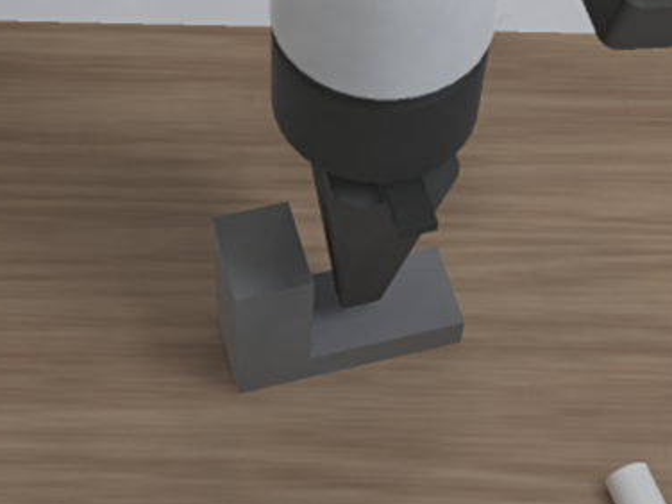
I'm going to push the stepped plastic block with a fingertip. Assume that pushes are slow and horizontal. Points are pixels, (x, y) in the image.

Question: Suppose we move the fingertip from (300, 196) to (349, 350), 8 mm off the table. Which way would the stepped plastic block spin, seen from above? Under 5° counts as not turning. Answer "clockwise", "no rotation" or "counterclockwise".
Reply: clockwise
